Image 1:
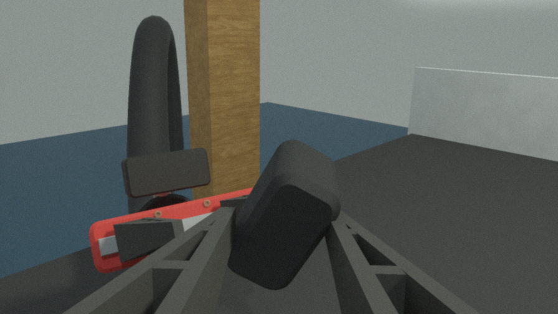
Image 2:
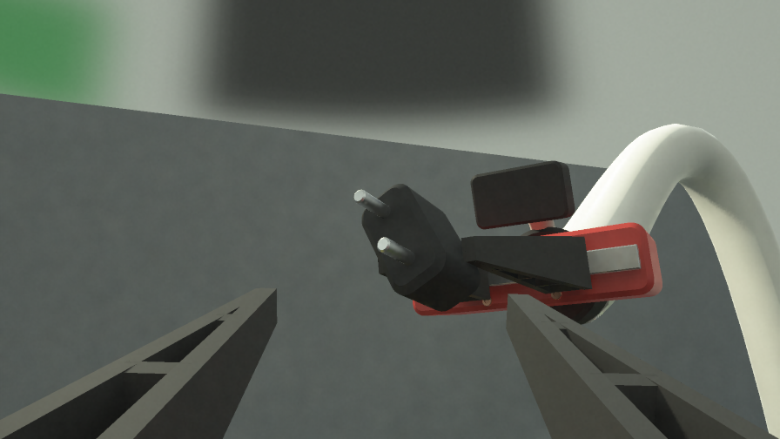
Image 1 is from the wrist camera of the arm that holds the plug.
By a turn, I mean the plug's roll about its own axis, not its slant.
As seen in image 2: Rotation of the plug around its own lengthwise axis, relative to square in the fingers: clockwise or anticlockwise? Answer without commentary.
Anticlockwise
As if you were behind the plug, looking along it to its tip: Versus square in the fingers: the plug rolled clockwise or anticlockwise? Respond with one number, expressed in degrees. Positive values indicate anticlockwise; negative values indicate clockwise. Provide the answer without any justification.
-28.1
